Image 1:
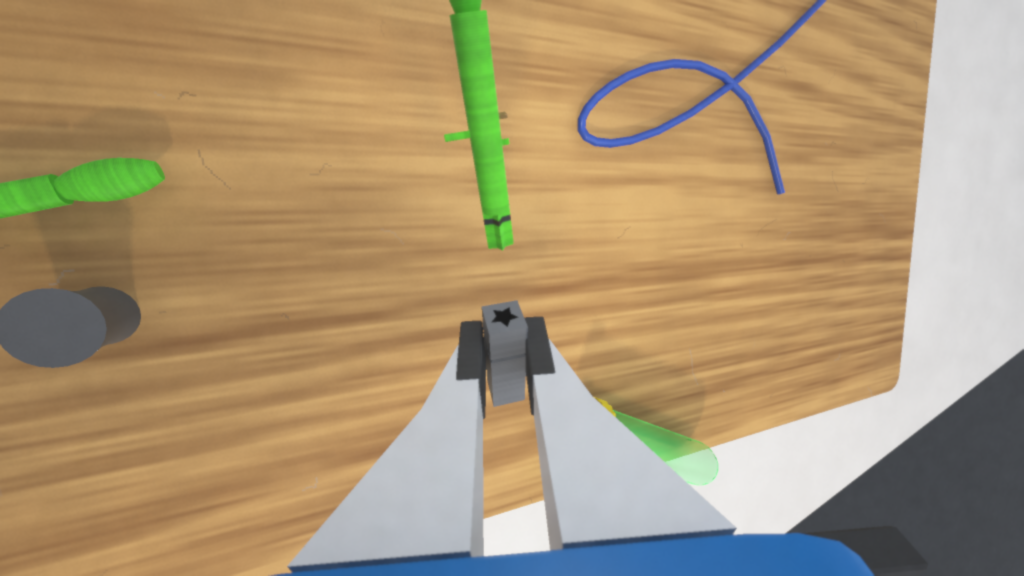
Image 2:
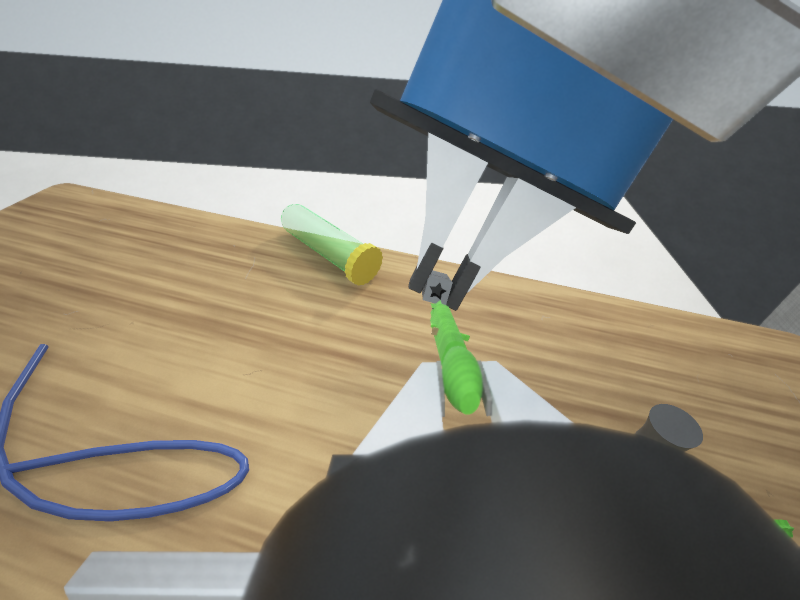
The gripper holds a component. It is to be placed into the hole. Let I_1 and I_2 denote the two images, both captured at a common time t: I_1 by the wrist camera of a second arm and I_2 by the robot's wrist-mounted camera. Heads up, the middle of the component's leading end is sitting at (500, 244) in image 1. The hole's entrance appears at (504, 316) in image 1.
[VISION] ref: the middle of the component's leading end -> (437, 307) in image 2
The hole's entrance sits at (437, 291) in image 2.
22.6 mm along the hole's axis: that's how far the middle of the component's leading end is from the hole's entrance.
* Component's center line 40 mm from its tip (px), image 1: (474, 61)
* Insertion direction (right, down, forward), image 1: [0.00, 0.75, 0.66]
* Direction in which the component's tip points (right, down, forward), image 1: [0.10, 0.80, 0.60]
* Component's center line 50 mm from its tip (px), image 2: (455, 359)
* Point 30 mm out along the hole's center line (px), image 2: (441, 302)
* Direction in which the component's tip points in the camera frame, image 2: [-0.01, -0.29, 0.96]
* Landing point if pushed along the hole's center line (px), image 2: (434, 298)
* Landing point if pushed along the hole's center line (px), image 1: (501, 308)
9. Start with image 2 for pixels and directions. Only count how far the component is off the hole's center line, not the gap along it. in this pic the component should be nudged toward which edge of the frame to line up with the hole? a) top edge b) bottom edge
a
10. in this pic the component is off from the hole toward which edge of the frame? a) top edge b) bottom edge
b
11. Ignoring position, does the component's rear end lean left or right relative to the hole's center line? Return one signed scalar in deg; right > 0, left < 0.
+3.2
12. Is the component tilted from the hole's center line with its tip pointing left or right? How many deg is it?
Left, 3.2°
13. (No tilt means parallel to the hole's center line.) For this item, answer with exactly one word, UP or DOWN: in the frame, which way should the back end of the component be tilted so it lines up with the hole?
UP
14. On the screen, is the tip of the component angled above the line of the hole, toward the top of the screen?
Yes
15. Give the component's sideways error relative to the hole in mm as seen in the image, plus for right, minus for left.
-1.1 mm
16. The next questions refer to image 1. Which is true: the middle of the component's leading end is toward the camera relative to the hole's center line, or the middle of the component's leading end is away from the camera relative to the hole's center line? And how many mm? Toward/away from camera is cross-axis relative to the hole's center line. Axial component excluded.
Away, 3.5 mm
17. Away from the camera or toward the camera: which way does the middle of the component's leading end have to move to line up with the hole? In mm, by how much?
Toward, 3.5 mm
